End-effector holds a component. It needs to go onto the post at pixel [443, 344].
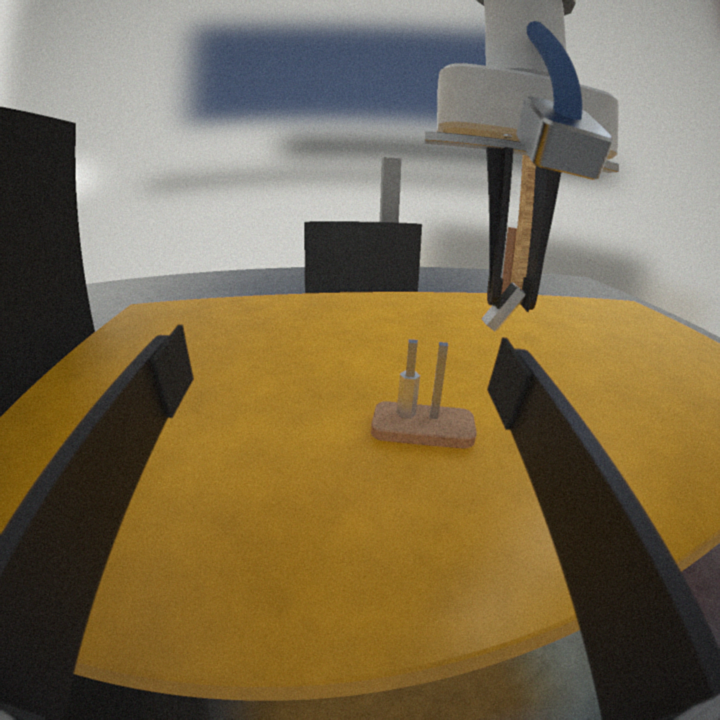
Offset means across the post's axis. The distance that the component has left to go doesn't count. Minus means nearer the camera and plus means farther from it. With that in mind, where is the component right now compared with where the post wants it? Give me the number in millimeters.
+10.7 mm
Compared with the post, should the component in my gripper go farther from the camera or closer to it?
It should go closer to the camera.
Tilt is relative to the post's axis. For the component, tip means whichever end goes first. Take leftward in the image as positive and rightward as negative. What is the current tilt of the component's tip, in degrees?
31°
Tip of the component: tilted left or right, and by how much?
Left by 31°
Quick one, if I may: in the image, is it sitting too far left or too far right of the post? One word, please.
right
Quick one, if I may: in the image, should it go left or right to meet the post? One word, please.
left
